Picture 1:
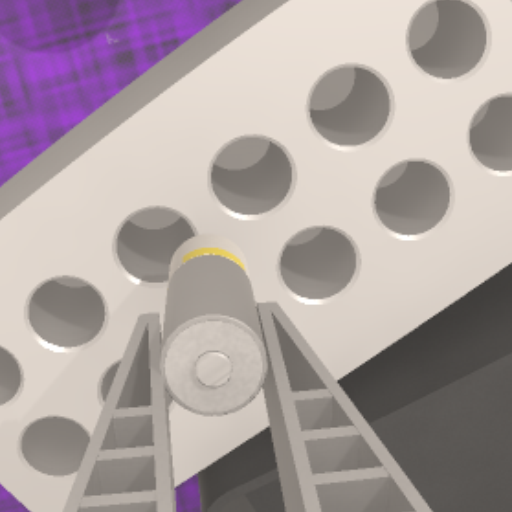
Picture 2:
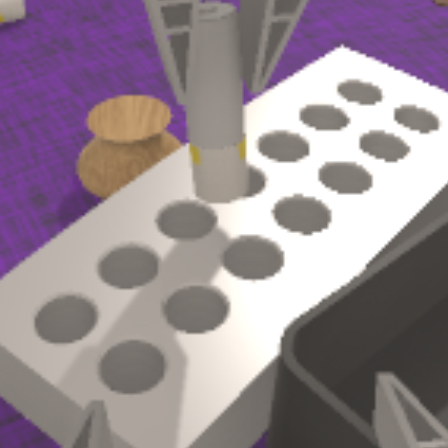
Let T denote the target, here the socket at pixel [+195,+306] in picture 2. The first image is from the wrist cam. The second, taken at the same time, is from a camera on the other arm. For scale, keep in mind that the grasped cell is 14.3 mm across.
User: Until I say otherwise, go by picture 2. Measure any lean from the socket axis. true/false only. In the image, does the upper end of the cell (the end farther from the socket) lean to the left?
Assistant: true
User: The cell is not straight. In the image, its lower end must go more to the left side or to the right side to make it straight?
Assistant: left
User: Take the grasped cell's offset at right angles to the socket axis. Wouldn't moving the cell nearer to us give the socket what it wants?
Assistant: Yes
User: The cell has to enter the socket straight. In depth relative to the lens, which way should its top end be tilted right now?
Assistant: Toward the lens
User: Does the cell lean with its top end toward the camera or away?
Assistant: away
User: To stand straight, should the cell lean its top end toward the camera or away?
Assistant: toward
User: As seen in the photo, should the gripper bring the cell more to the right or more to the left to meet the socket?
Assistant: It should bring it more to the left.
